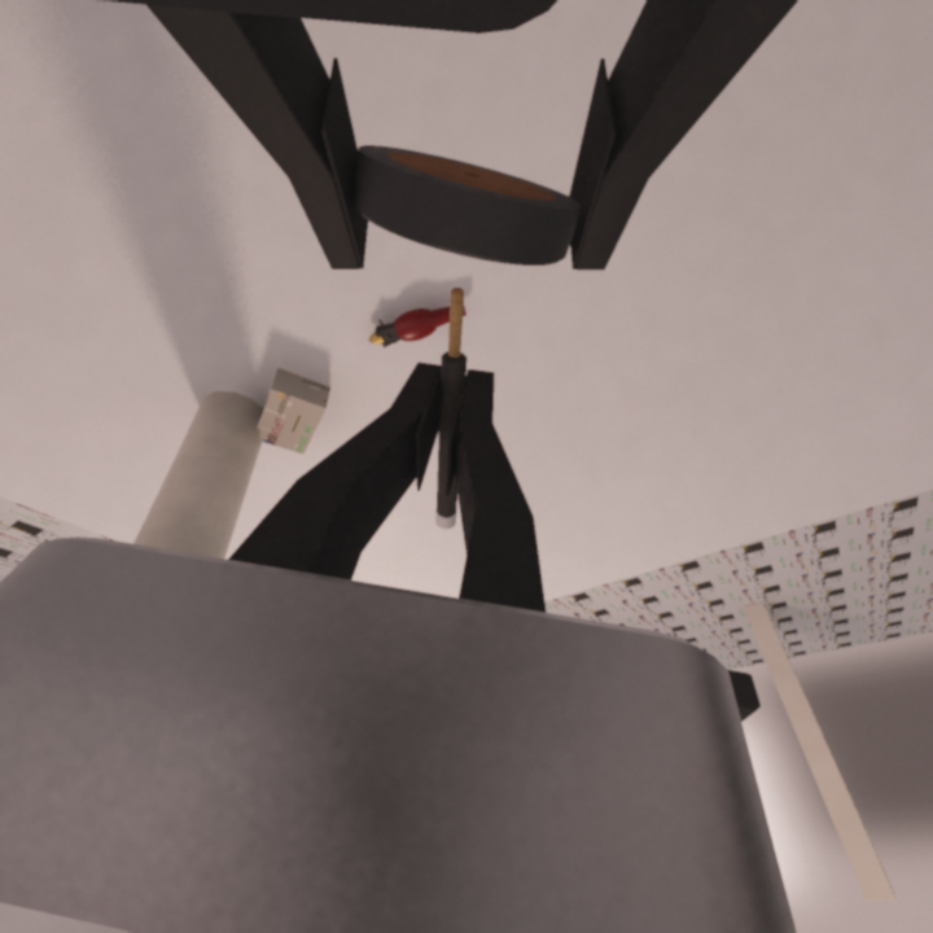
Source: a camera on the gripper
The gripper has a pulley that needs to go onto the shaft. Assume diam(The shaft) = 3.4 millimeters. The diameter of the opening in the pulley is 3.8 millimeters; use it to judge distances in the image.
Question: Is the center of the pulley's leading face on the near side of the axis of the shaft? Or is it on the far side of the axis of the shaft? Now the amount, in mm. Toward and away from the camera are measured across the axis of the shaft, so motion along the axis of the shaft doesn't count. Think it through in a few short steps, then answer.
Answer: Leading end at (463, 229), shaft at (457, 289)
Gap along the axis ≈ 13.4 mm
Pushed straight on, it lands at (460, 287)
Its miss has a component of 2.2 px to the far side
Scale that way ≈ 1.4 px/mm
Offset = 2.2 / 1.4 = 1.6 mm
Answer: 1.6 mm to the far side
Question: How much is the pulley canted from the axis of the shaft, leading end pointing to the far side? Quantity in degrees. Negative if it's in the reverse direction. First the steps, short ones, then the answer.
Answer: If it were straight, the pulley would be seen about 77° from end-on
It's seen about 79° from end-on
Its tail end leans 79 - 77 = 2° to the far side, so its leading end points to the near side
Answer: -2
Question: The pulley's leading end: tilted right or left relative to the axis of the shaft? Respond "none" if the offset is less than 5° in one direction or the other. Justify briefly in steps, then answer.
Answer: Leading end at (463, 229)
10 mm back along its center line: (472, 181)
If it were straight, that would be at (465, 180)
The difference has a component of 6.9 px right
At about 4.51 px/mm, that's 6.9 / 4.51 = 1.5 mm
Its tail end leans asin(1.5 / 10) = 9° that way, so its leading end points left
Answer: Left
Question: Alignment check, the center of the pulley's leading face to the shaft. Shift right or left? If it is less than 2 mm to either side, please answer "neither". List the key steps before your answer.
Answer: Leading end at (463, 229), shaft at (457, 289)
Gap along the axis ≈ 13.4 mm
Pushed straight on, it lands at (460, 287)
Its miss has a component of 2.3 px right
Scale that way ≈ 3.97 px/mm
Offset = 2.3 / 3.97 = 0.6 mm
Answer: neither
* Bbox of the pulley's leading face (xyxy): [354, 198, 565, 267]
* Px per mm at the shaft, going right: 4.0
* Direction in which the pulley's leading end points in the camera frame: [-0.21, 0.77, 0.60]
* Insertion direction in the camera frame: [-0.06, 0.76, 0.64]
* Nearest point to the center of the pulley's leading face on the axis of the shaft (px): (460, 231)
